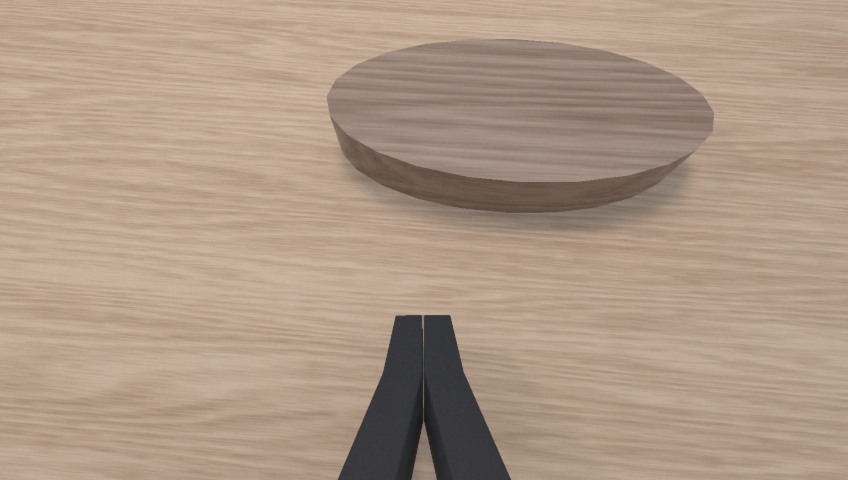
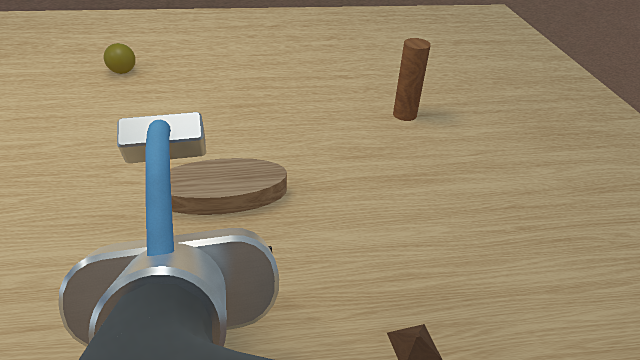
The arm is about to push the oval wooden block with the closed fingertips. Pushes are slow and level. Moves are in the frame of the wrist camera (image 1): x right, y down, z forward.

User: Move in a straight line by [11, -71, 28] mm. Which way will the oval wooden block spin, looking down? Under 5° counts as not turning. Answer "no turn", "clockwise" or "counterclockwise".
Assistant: clockwise

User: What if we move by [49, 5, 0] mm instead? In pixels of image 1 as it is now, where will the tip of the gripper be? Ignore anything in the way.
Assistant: [585, 355]

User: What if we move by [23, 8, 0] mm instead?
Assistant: [499, 367]
